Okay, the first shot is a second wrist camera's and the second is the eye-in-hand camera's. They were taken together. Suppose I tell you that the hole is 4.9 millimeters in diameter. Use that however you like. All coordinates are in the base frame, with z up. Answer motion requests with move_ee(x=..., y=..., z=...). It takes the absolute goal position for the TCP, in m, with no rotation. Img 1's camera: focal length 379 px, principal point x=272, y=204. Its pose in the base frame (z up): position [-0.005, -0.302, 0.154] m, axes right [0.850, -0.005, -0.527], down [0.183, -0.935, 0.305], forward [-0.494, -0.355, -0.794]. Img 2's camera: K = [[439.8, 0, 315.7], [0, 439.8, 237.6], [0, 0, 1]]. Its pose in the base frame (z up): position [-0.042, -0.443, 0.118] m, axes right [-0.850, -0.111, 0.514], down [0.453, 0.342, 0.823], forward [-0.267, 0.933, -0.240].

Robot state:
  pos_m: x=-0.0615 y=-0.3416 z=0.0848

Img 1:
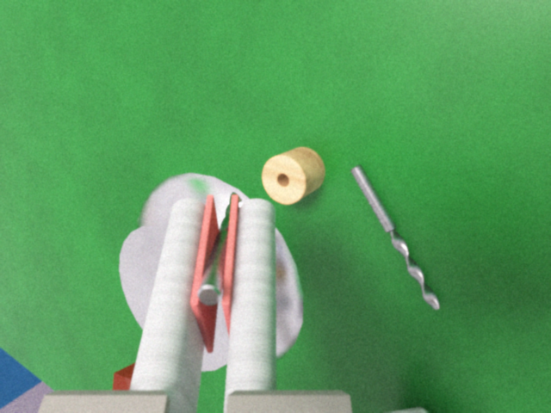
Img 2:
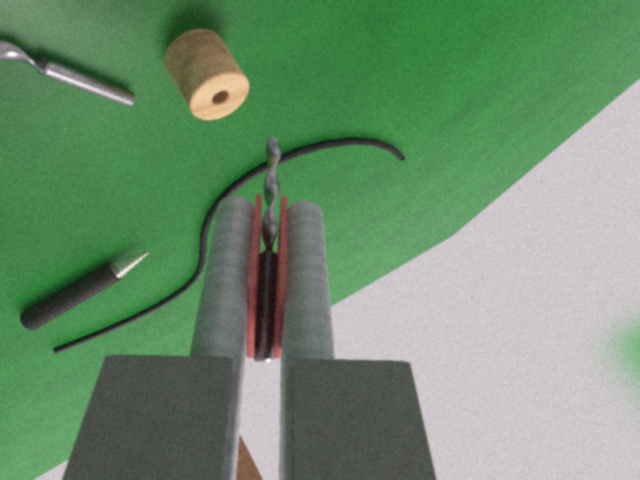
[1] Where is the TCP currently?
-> x=-0.0615 y=-0.3416 z=0.0848

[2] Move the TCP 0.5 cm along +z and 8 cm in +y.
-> move_ee(x=-0.0615, y=-0.2616, z=0.0898)
